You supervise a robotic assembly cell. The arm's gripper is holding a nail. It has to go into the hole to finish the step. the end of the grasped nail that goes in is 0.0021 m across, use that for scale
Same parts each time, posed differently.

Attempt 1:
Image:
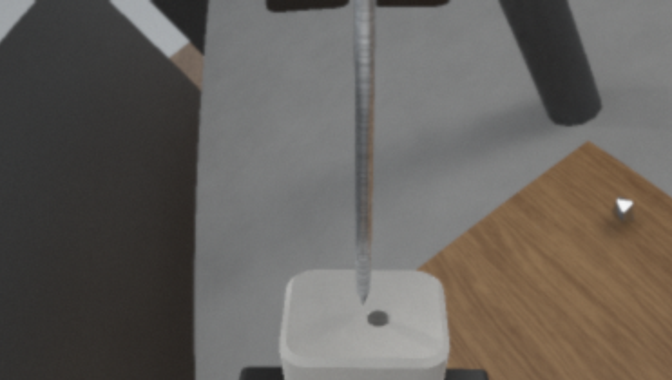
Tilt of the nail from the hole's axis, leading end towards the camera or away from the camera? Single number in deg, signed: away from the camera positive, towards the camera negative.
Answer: 0

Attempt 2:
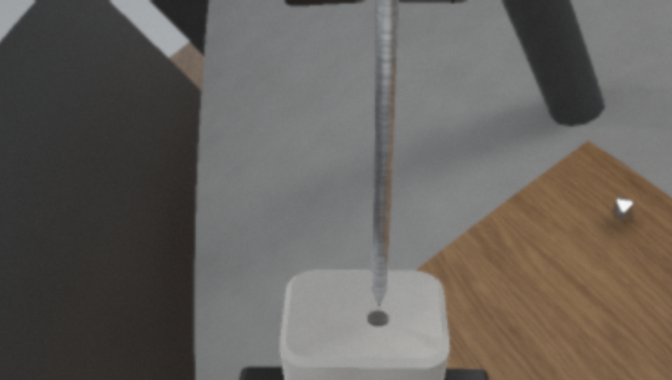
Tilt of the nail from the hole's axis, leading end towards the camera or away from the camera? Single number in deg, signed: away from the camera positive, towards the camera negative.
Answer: 0

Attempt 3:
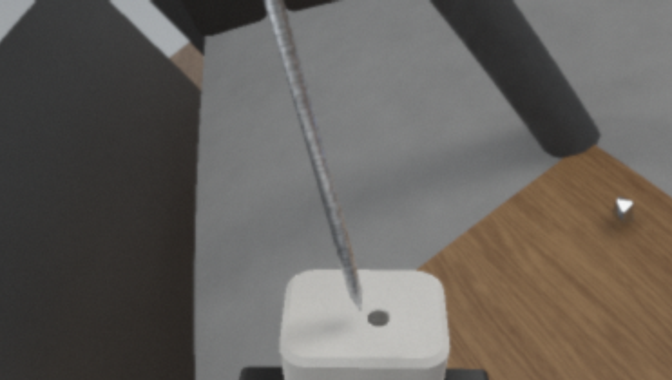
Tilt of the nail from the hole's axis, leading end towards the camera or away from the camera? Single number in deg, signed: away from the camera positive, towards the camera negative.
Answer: -13

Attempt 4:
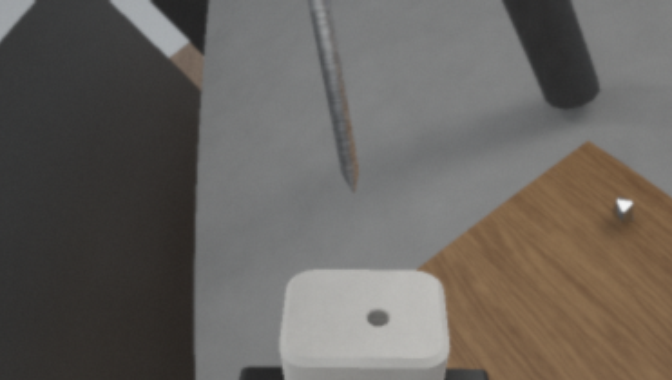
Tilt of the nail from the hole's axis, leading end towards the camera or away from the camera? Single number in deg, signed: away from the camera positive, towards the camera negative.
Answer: 1

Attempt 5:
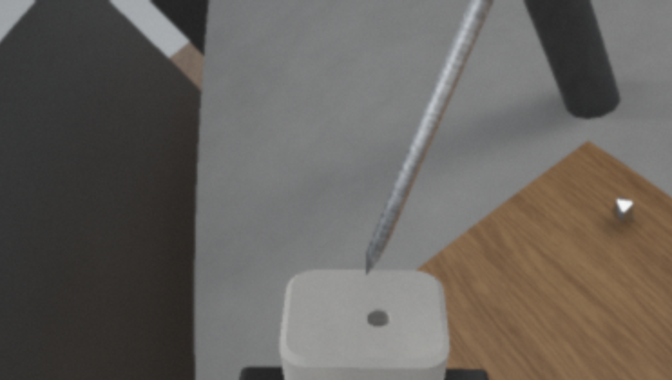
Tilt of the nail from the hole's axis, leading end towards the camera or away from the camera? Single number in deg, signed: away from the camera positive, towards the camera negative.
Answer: -7

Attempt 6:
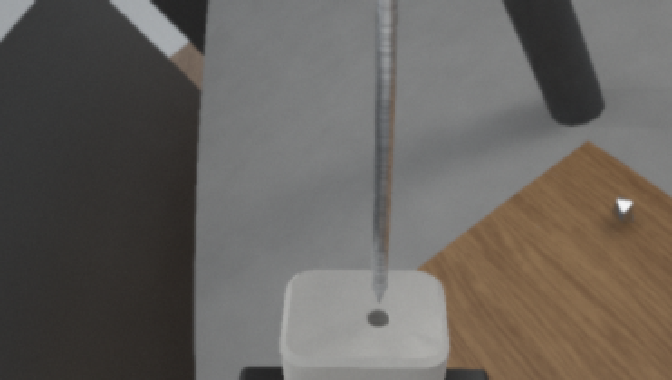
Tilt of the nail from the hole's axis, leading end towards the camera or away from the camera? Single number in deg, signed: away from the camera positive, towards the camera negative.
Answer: 0

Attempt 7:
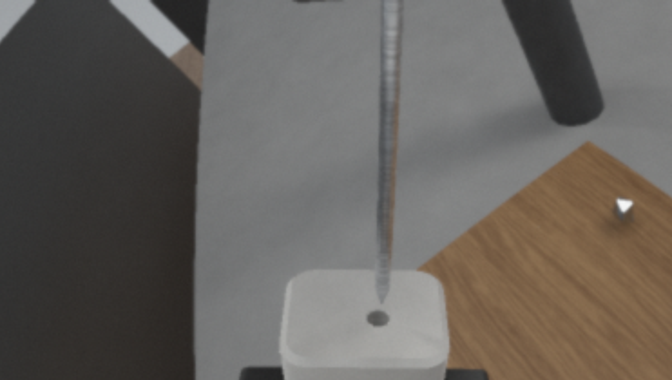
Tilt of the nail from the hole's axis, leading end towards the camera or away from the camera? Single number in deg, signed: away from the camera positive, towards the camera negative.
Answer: 0

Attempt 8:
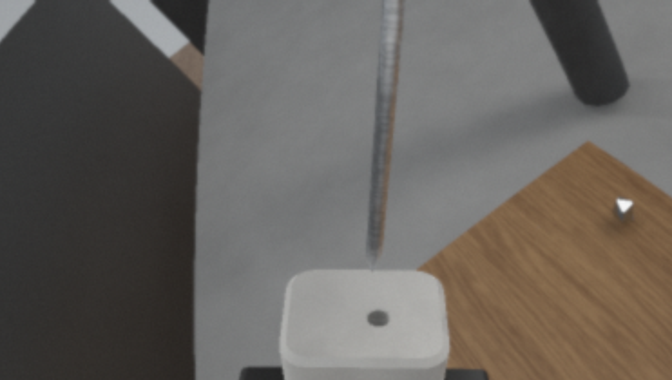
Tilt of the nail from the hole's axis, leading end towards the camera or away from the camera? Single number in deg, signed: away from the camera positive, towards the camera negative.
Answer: 0
